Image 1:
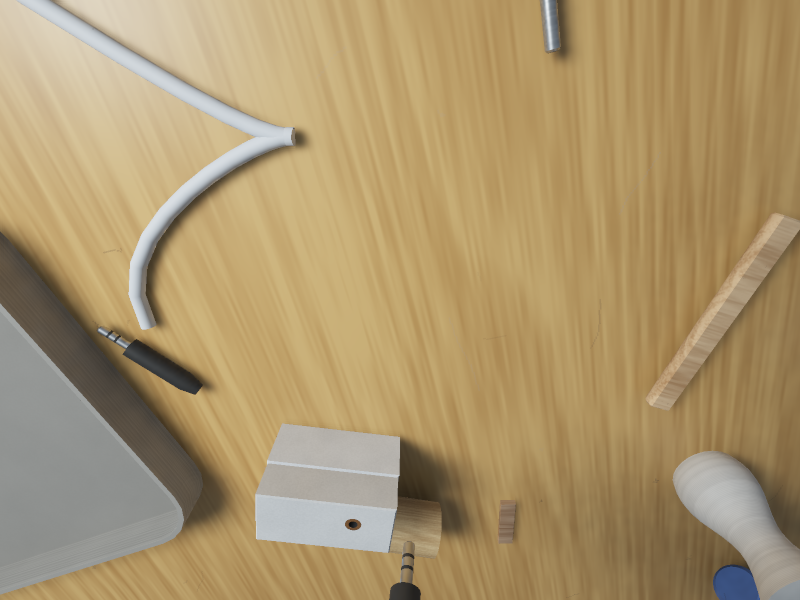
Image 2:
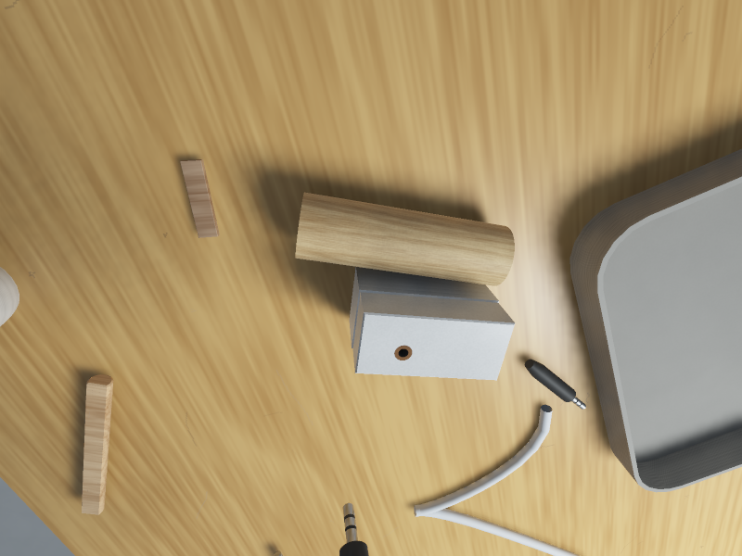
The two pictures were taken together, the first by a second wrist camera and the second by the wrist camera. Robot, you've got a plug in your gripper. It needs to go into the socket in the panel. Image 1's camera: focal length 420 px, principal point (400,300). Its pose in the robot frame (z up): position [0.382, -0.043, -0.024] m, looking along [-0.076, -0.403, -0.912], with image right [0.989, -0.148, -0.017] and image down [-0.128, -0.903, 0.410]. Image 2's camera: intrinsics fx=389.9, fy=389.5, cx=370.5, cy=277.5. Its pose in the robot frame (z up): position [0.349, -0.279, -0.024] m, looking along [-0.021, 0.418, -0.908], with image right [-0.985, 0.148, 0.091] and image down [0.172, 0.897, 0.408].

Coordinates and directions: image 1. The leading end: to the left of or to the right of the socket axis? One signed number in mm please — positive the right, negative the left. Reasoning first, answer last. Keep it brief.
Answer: Leading end at (409,543), socket at (353,524)
Gap along the axis ≈ 32.9 mm
Pushed straight in, it lands at (409,460)
Its miss has a component of 51.1 px to the right
Scale that way ≈ 2.57 px/mm
Offset = 51.1 / 2.57 = 19.9 mm
Answer: 19.9

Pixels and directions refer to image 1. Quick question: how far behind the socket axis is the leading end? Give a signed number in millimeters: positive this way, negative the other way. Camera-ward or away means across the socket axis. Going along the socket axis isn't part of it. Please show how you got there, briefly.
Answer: Image 1: leading end at (409,543), socket at (353,524)
Image 2: leading end at (347,505), socket at (403,352)
Let g be the gap along the axis, d the offset away from image 1's camera, and s the offset to the right in image 1
s ≈ 19.9 mm
In image 1 it looks 3.4 mm out along the axis: 0.8 g + 0.61 d - 0.04 s = 3.4
In image 2 it looks 41.8 mm out along the axis: 0.59 g - 0.76 d - 0.27 s = 41.8
Solving: g = 33.0 mm, d = -36.4 mm
Answer: -36.4
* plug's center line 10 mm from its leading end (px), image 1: (406,577)
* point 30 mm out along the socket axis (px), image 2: (420,411)
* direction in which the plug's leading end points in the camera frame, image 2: [-0.17, -0.40, 0.90]
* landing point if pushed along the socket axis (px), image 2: (344,428)
